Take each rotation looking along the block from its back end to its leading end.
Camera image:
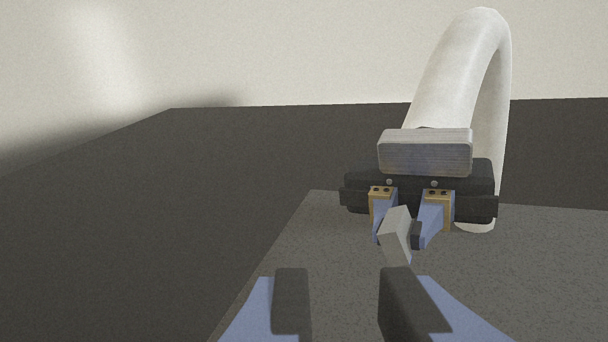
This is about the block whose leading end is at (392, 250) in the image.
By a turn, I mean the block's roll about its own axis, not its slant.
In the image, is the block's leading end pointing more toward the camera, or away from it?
toward
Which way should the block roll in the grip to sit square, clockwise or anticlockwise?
anticlockwise
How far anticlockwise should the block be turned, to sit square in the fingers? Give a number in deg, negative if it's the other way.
18
